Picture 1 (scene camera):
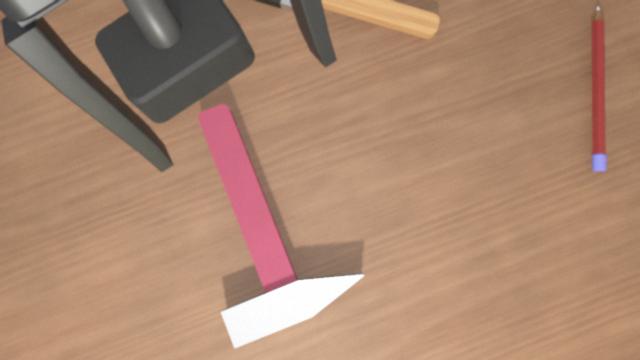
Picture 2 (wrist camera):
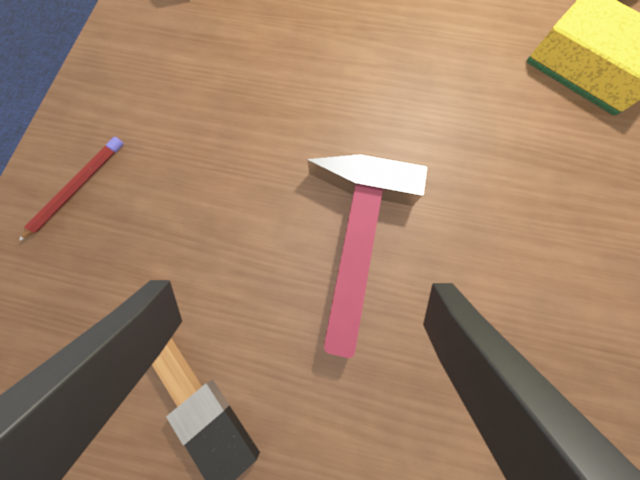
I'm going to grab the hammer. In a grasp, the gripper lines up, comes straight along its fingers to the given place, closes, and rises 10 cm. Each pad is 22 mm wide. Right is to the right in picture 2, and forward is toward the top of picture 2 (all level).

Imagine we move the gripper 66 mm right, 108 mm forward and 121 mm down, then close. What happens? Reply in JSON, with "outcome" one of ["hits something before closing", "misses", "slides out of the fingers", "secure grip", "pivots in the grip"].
{"outcome": "secure grip"}

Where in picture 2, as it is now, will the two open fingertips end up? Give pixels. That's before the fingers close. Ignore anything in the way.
[328, 187] and [438, 187]

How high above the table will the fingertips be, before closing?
19 mm

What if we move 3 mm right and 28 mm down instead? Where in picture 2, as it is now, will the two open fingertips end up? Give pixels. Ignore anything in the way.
[212, 302] and [413, 305]

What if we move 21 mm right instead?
[227, 302] and [479, 305]

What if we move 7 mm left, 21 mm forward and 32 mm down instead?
[201, 264] and [389, 266]

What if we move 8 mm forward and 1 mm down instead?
[180, 283] and [424, 286]

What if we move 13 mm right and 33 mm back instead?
[198, 388] and [468, 393]

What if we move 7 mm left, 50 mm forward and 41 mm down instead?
[212, 218] and [382, 219]

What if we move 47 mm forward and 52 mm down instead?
[229, 229] and [389, 230]

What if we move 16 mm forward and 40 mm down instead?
[218, 274] and [398, 276]
